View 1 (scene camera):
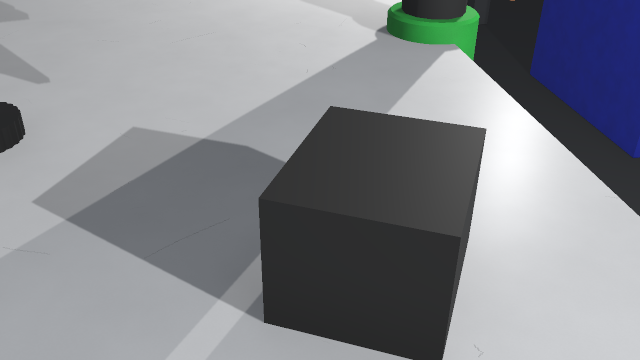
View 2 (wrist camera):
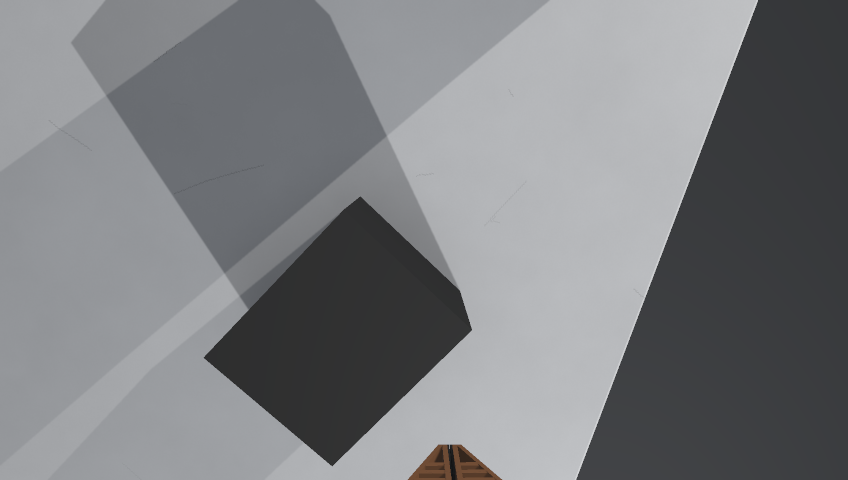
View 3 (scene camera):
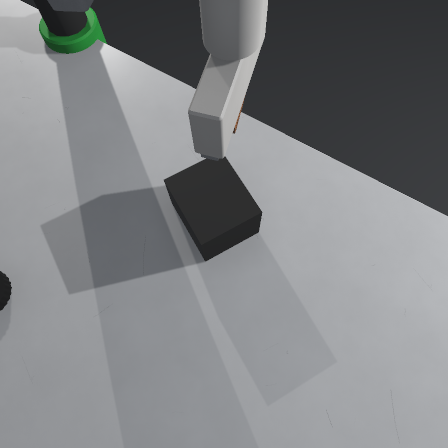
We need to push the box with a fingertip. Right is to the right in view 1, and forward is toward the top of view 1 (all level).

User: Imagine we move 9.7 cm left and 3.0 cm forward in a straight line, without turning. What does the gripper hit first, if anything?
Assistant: Nothing
